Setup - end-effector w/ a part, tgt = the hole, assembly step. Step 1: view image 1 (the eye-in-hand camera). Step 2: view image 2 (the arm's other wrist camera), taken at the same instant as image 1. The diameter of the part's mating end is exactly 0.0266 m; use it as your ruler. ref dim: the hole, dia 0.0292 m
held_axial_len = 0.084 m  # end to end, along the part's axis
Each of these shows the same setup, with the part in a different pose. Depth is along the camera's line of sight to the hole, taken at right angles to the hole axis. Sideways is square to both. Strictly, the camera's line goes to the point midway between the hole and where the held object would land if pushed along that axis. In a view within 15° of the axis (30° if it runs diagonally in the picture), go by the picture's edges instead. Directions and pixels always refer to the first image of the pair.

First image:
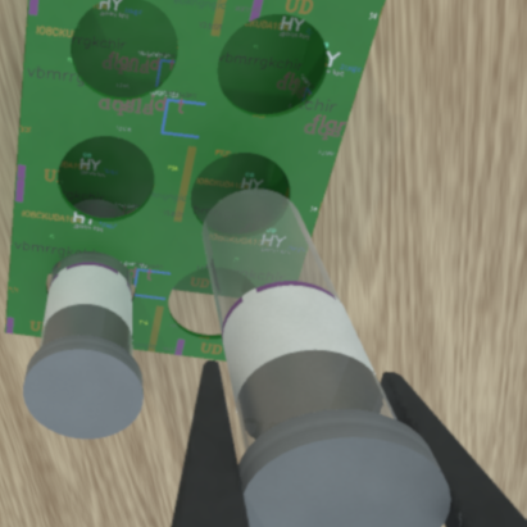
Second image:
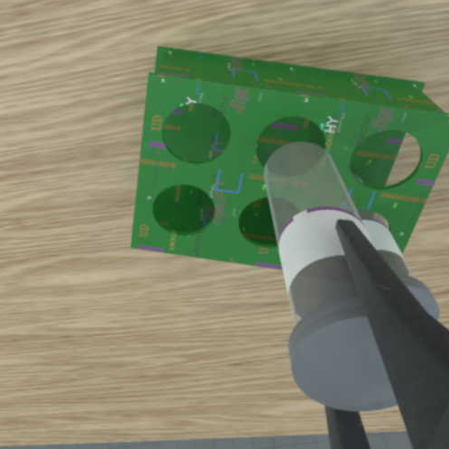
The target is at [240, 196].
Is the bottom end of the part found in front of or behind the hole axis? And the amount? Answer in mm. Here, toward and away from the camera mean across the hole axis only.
0.0 mm
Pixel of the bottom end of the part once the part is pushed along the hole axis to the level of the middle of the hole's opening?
[240, 196]
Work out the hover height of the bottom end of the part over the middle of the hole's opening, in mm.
18.7

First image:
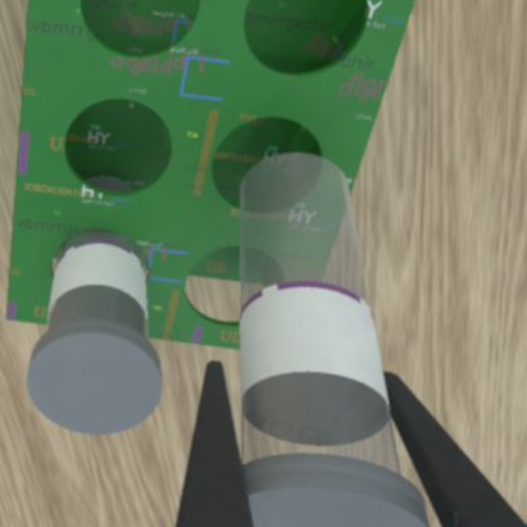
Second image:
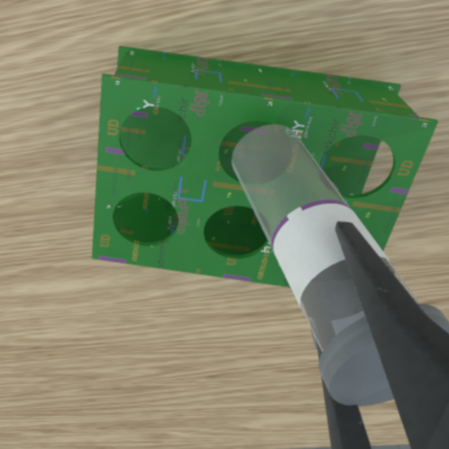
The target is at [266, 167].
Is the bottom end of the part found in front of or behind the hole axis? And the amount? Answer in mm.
4.6 mm behind
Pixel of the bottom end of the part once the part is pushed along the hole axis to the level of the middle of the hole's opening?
[285, 175]
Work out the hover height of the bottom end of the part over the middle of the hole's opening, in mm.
8.2

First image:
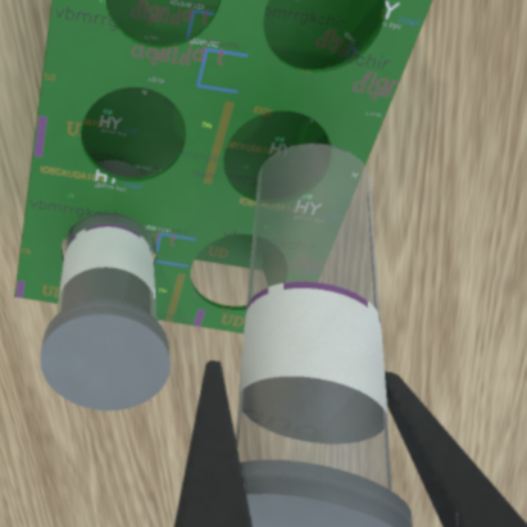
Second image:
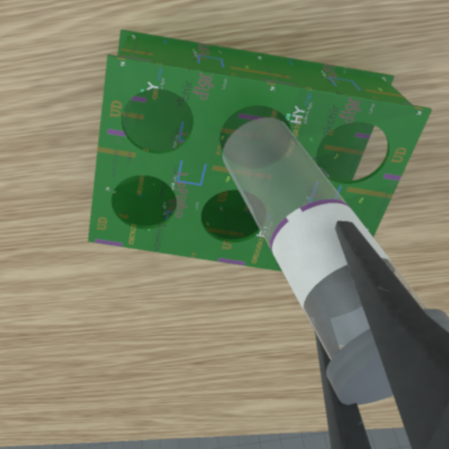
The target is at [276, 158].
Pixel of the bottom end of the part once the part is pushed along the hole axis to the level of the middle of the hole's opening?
[298, 151]
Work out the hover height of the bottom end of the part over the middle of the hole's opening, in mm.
15.8

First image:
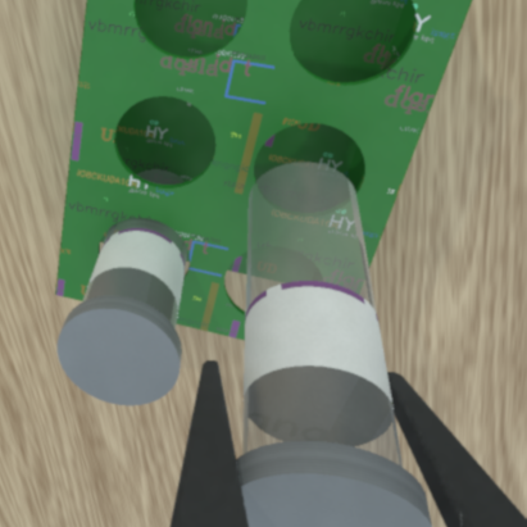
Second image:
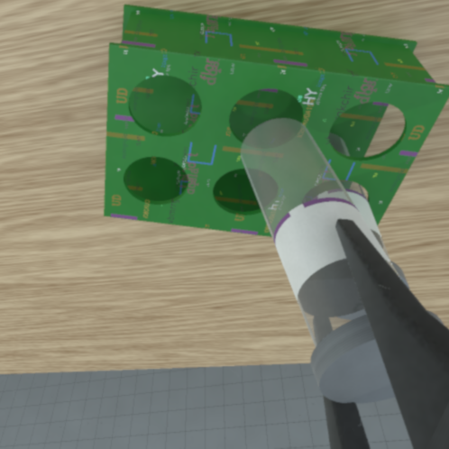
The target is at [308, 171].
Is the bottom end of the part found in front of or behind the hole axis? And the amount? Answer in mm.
1.4 mm behind
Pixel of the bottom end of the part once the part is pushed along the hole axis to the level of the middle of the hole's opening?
[298, 177]
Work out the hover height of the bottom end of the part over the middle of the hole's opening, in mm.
13.3

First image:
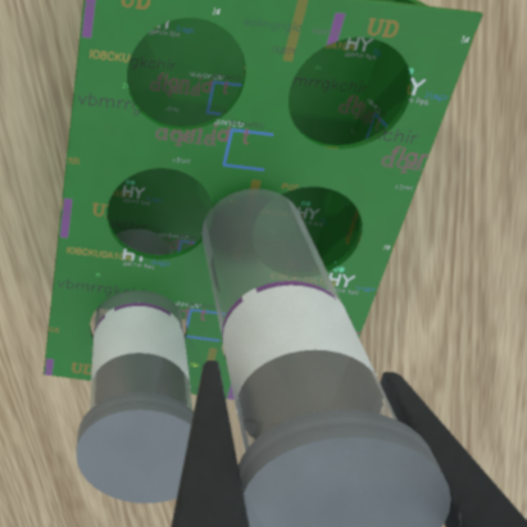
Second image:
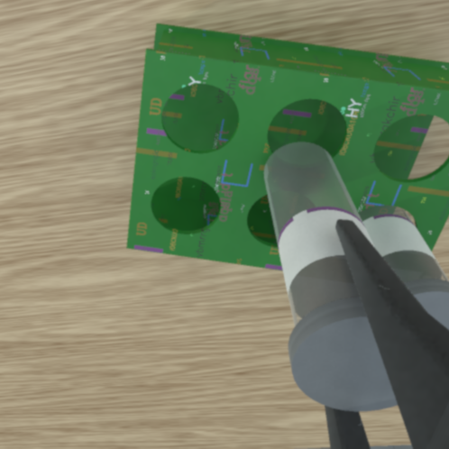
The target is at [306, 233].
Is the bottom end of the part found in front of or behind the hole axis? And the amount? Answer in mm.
7.7 mm in front
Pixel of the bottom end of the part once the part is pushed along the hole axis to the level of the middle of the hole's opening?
[250, 227]
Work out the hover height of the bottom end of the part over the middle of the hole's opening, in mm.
1.2

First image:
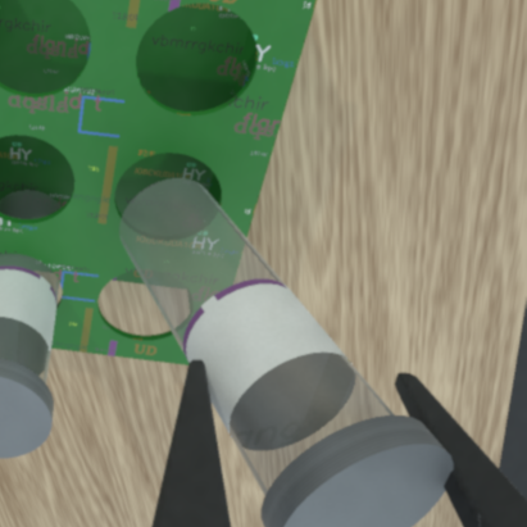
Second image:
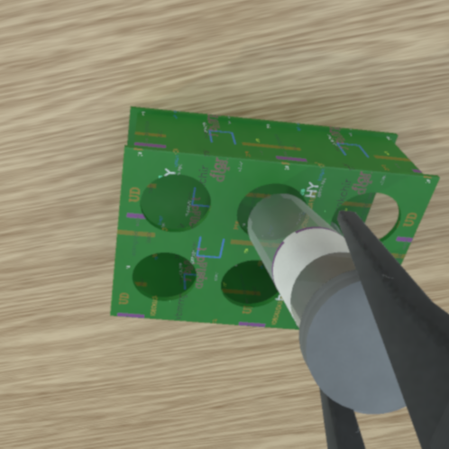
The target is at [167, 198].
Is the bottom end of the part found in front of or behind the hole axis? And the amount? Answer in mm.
1.8 mm behind
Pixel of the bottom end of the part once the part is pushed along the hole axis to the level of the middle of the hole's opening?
[163, 204]
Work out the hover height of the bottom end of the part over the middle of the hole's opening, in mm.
6.7
